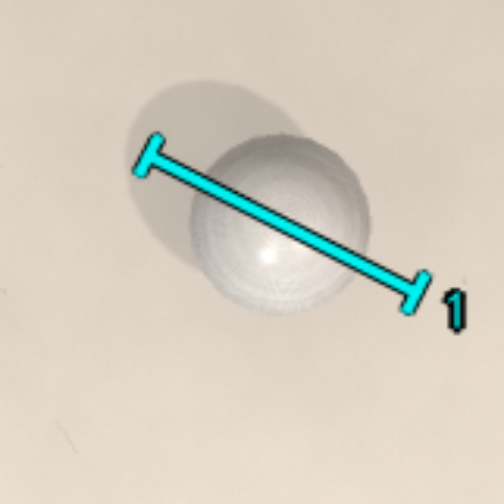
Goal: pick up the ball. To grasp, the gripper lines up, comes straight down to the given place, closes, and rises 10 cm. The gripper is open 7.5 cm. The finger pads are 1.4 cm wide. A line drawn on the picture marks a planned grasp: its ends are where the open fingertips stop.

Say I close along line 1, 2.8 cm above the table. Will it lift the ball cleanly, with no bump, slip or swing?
Yes.
